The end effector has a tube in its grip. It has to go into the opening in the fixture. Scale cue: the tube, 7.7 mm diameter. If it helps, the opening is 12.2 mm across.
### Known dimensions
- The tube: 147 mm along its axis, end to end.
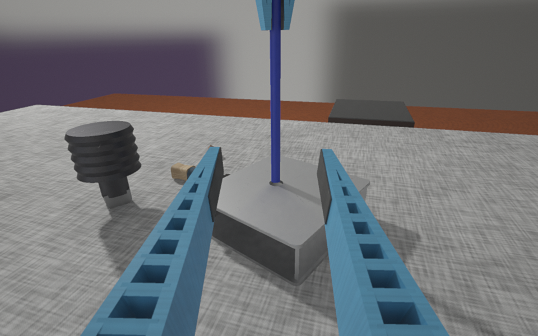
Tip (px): x=275, y=180
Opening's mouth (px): x=276, y=182
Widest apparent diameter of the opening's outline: 14 px
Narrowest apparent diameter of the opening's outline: 6 px
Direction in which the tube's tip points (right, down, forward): [0.01, 0.91, 0.41]
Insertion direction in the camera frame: [0.02, 0.91, 0.41]
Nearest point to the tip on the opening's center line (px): x=276, y=181
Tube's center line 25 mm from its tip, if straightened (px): x=275, y=153
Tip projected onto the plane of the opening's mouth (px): x=275, y=182
